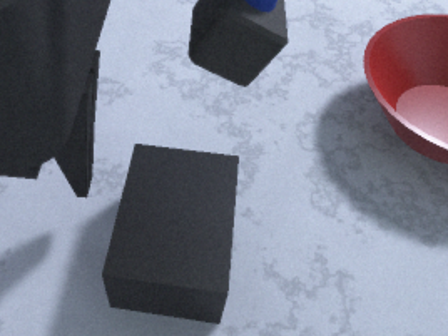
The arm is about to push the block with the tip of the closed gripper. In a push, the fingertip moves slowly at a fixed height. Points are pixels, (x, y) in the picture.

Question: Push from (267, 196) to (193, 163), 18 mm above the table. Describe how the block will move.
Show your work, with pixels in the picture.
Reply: In the picture, it goes mostly left.
The center of mass is at (175, 230).
The push's line passes above the center of mass.
Pushing left, above the center of mass, turns it counterclockwise.
Answer: It slides, and turns counterclockwise by about 30° (seen from above).
